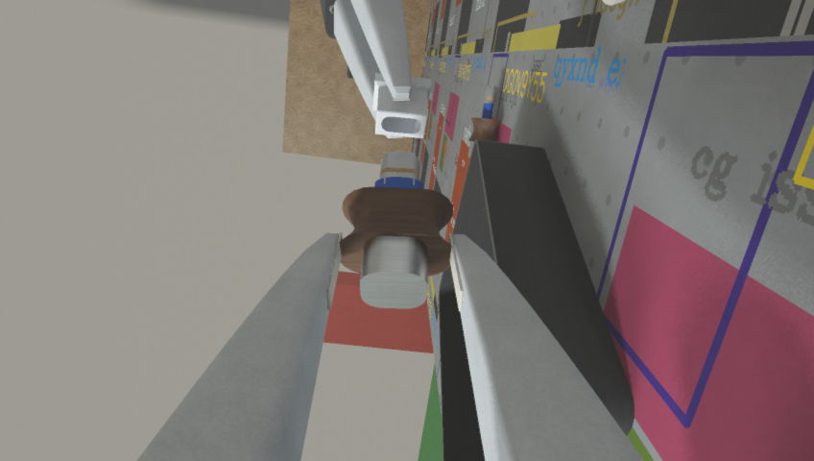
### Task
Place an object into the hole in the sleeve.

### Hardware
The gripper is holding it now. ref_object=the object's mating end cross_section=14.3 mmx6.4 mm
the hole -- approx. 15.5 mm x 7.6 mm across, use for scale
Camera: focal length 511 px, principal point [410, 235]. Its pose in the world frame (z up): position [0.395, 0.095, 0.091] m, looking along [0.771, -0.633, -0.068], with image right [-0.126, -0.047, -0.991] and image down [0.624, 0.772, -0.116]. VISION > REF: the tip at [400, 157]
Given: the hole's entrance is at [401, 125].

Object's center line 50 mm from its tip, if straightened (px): [400, 266]
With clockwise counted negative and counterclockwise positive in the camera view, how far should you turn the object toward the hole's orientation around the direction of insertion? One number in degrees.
-5°
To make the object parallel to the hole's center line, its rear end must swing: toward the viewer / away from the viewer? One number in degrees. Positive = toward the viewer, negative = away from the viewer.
0
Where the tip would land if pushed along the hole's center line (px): [400, 130]
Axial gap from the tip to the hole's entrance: 15.1 mm
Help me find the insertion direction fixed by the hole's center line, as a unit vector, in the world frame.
[0.00, -1.00, 0.06]
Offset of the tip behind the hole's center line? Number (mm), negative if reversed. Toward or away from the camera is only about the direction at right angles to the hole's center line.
2.7
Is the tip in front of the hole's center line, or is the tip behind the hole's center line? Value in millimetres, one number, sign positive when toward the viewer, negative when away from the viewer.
-2.7
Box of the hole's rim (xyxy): [381, 116, 421, 133]
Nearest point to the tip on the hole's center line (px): [401, 151]
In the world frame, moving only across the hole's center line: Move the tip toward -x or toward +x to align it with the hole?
-x
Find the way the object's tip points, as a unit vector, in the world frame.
[-0.01, -1.00, 0.02]
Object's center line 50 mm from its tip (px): [394, 267]
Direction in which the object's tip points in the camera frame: [0.02, -0.78, 0.62]
